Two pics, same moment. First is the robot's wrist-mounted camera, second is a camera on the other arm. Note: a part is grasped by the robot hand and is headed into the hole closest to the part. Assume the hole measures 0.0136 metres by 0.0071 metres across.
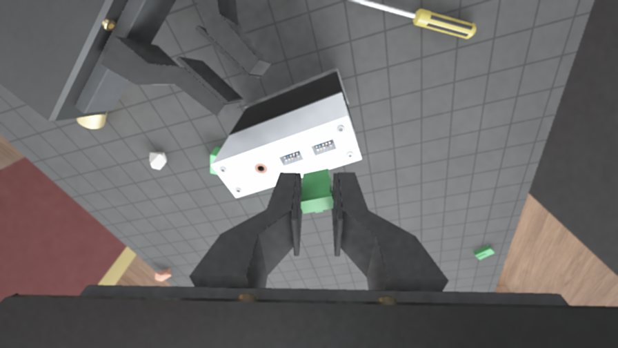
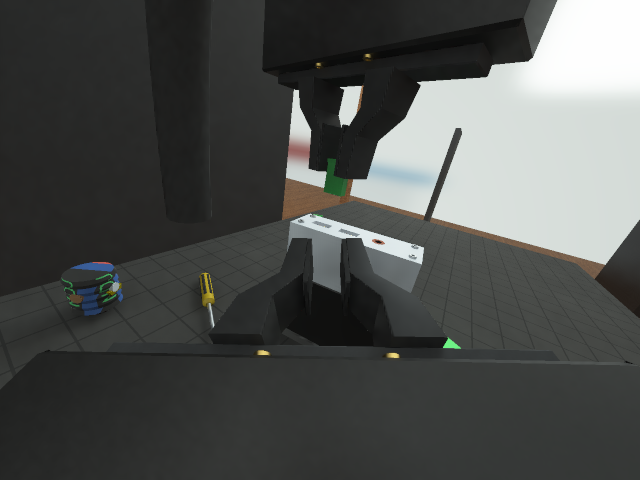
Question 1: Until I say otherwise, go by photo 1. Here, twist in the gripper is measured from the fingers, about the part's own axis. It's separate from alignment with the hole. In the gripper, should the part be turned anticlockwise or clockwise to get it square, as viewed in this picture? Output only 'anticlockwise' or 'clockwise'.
clockwise

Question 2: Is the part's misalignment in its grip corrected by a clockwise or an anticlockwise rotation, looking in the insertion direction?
Clockwise

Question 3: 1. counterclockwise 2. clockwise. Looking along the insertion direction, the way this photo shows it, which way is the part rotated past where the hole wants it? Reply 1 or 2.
2

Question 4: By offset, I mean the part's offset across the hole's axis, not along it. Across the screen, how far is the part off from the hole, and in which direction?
3.8 mm to the left

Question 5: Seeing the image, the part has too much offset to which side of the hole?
The left

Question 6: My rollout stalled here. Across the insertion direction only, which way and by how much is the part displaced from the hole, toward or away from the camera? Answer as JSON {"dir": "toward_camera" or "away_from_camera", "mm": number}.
{"dir": "away_from_camera", "mm": 2.8}

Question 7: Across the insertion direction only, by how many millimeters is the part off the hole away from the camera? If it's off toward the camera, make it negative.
+2.8 mm
